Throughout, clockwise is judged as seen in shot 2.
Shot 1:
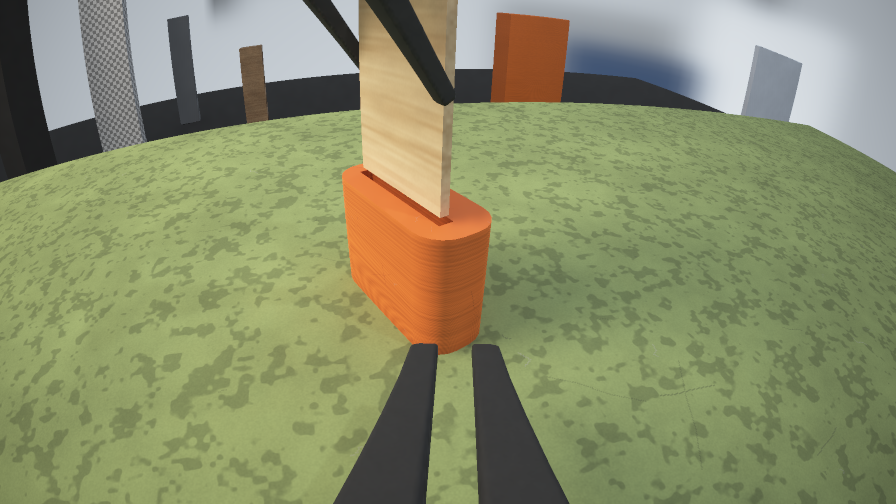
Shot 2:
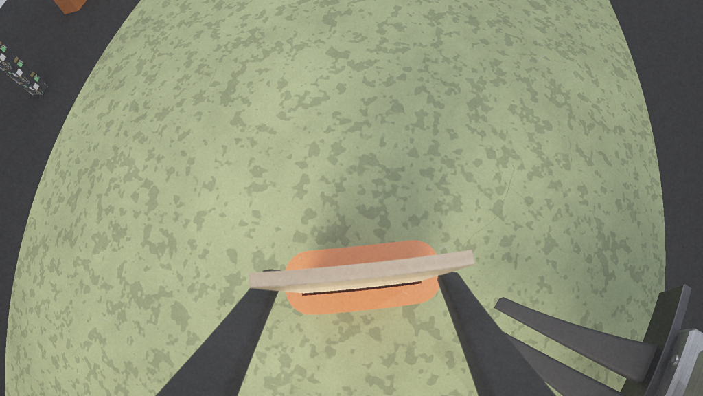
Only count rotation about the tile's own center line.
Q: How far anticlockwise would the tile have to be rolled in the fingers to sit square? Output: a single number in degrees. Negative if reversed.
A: -7
